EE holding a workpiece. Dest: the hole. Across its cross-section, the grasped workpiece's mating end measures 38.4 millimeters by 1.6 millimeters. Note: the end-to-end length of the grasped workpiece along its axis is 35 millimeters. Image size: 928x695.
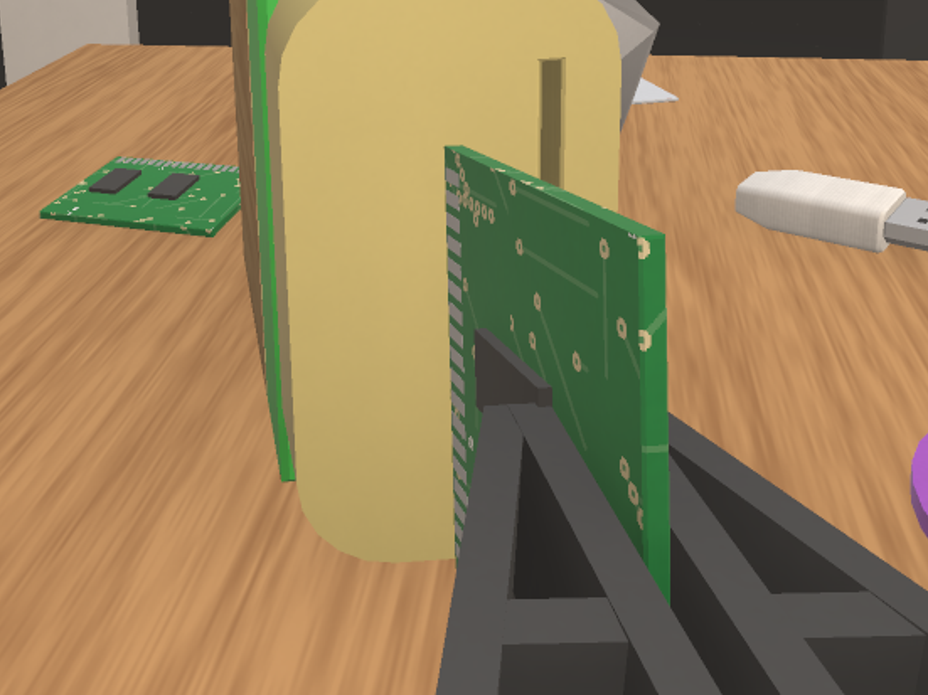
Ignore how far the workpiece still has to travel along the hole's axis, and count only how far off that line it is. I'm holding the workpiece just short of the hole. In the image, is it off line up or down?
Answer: down
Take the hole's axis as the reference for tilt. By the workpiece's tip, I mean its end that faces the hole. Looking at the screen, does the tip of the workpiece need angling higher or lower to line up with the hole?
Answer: Higher
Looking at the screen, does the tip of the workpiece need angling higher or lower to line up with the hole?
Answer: Higher
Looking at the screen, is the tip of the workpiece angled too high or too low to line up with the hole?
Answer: Too low
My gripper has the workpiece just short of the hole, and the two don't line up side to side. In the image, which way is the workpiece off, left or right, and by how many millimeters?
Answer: Left, 13 mm
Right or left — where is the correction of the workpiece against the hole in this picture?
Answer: Right
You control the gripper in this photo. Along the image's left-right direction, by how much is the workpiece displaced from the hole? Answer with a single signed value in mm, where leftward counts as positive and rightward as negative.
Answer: +13 mm
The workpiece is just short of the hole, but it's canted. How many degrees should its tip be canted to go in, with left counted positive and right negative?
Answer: -3°
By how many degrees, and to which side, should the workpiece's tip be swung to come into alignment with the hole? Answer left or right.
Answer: 3 degrees, right
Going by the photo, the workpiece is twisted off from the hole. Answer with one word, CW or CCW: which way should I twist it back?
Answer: CCW
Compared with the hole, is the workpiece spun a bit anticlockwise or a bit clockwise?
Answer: clockwise
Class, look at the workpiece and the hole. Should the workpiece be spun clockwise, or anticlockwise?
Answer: anticlockwise
